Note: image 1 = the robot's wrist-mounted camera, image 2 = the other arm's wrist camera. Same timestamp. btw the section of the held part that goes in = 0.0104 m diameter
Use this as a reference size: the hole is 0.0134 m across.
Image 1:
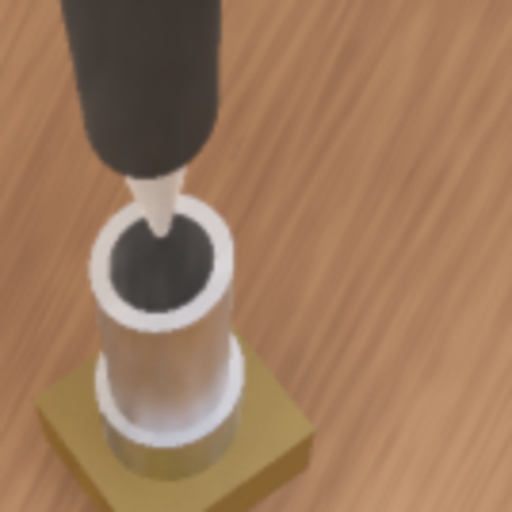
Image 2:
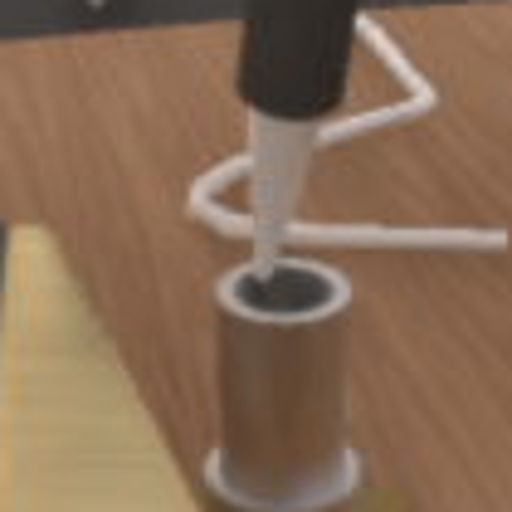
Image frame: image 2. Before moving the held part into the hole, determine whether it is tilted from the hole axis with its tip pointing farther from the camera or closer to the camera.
Farther
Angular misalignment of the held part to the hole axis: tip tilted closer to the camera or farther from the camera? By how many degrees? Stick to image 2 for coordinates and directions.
Farther, 8°
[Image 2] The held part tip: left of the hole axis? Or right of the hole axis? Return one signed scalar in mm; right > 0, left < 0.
-3
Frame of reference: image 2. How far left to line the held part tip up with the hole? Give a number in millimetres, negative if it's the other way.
-3
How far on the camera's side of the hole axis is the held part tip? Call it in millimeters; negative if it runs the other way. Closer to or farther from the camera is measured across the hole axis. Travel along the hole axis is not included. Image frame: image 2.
-3
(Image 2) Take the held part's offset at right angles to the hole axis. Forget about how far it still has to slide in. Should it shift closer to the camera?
Yes
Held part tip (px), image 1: (160, 228)
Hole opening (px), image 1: (161, 262)
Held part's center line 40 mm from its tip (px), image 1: (145, 45)
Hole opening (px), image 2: (283, 289)
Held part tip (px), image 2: (262, 275)
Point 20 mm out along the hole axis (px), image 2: (283, 152)
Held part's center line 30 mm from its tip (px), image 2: (290, 83)
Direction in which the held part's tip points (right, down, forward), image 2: [-0.06, 0.79, 0.61]
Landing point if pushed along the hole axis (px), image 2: (262, 278)
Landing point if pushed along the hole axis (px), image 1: (160, 229)
